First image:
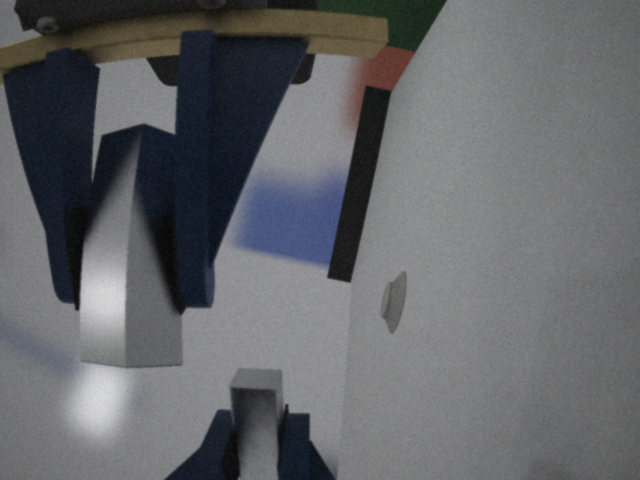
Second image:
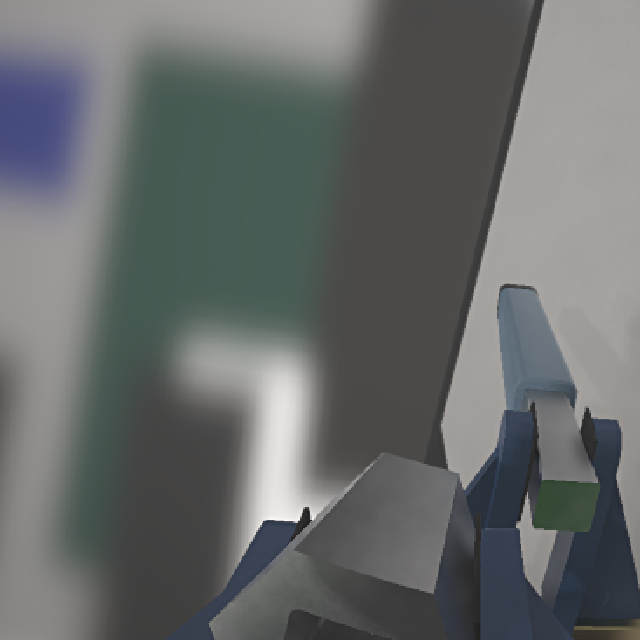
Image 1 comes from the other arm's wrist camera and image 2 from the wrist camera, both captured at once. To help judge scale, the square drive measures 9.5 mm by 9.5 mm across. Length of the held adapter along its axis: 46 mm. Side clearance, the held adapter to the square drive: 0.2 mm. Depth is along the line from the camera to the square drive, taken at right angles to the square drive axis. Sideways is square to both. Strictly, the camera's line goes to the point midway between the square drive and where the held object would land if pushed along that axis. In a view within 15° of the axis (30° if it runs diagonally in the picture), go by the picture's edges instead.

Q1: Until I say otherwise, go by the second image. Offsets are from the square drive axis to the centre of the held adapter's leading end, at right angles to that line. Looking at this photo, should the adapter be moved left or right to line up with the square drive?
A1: It should be moved right.

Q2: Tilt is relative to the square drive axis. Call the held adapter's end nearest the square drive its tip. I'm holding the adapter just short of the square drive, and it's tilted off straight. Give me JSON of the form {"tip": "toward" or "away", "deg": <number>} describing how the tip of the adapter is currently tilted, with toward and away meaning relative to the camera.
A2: {"tip": "away", "deg": 16}

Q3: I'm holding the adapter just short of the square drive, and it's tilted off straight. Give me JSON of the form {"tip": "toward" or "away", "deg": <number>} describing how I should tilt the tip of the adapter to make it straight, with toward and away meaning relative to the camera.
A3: {"tip": "toward", "deg": 16}

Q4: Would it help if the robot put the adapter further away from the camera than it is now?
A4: No

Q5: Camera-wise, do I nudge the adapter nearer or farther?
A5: nearer

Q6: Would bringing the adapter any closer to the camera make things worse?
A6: No

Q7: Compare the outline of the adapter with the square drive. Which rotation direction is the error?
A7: Clockwise

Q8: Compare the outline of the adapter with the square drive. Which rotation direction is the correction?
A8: Counterclockwise

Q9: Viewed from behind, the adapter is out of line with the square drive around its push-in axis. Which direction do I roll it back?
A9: Counterclockwise
